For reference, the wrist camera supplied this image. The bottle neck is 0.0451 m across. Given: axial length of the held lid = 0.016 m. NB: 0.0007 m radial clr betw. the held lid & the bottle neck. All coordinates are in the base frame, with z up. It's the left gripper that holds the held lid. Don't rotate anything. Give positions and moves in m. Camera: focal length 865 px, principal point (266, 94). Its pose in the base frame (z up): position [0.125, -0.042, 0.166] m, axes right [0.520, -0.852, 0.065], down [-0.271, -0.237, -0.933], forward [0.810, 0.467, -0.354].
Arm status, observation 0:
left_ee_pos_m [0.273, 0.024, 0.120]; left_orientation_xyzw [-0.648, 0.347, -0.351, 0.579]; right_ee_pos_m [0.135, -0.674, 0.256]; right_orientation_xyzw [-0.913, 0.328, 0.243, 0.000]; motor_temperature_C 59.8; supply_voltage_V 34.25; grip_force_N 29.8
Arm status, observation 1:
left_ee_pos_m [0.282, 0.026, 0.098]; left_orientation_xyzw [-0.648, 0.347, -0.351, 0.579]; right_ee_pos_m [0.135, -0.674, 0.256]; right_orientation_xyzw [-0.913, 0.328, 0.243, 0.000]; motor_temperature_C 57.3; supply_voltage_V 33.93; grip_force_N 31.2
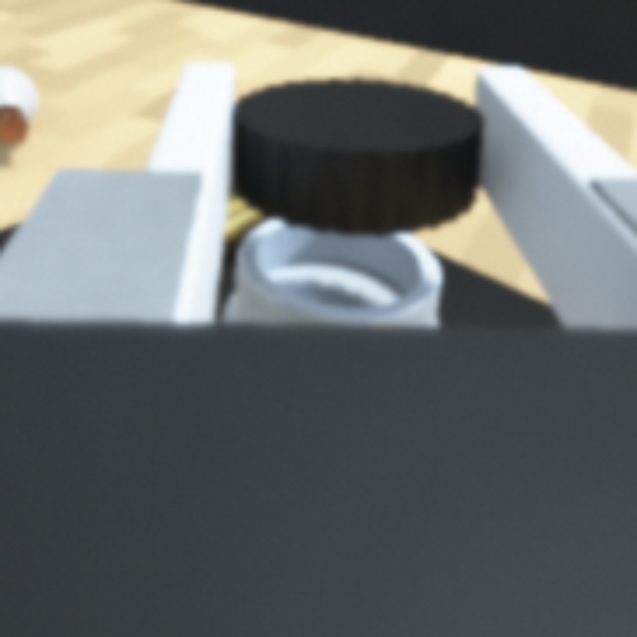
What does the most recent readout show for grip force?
31.2 N
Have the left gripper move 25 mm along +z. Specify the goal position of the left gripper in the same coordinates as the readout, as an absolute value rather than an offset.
[0.282, 0.026, 0.123]
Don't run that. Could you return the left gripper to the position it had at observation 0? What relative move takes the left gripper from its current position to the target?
[-0.009, -0.002, 0.022]
